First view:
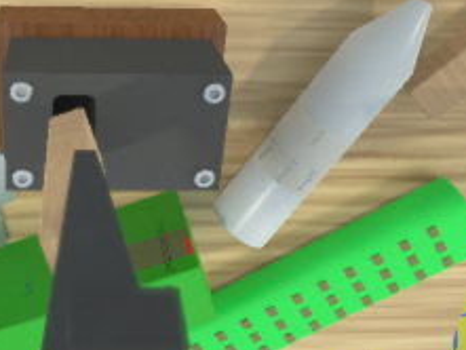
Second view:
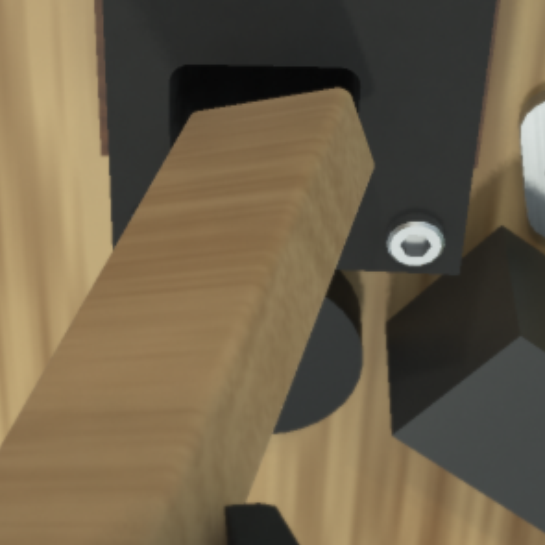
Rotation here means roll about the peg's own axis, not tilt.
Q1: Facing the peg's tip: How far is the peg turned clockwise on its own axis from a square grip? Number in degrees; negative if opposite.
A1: 20.5

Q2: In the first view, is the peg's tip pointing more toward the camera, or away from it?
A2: Away

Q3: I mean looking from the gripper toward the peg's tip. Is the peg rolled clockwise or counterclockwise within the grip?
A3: Counterclockwise

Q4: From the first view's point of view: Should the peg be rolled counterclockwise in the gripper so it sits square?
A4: No

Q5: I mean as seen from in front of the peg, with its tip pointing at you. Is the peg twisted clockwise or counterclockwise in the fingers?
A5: Clockwise
